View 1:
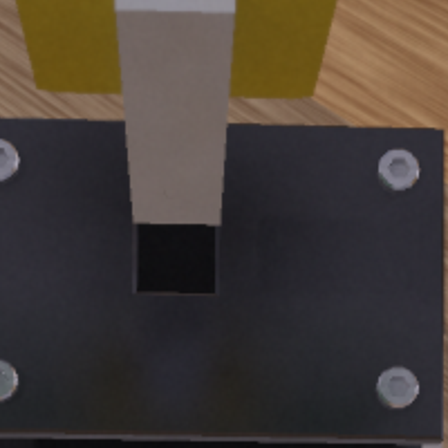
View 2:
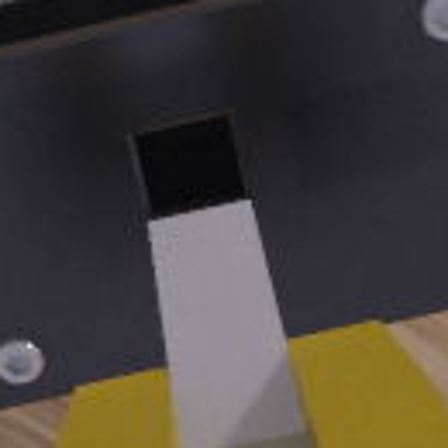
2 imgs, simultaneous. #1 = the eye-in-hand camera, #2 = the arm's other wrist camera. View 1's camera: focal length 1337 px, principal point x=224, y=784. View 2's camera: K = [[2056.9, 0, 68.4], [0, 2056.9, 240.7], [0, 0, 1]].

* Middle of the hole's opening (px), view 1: x=176, y=251
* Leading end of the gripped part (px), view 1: x=177, y=180
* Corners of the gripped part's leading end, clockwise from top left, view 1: x=133, y=136, x=220, y=138, x=220, y=224, x=133, y=223
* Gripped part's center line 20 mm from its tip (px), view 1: x=176, y=72
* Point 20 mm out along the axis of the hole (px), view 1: x=177, y=168
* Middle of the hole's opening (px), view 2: x=190, y=169
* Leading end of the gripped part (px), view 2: x=209, y=255
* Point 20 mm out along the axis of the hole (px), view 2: x=212, y=270
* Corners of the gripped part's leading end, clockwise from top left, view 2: x=148, y=222, x=250, y=199, x=269, y=288, x=169, y=310
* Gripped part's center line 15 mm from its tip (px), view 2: x=226, y=343
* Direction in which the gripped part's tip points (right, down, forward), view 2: [-0.03, -0.45, 0.90]
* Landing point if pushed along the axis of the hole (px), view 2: x=190, y=169
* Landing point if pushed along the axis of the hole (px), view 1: x=176, y=251

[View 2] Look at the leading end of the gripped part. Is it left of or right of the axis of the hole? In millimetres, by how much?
0 mm

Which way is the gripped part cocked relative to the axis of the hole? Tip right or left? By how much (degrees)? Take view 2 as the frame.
0 degrees

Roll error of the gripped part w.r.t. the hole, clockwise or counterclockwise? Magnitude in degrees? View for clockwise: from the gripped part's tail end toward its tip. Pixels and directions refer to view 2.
0 degrees
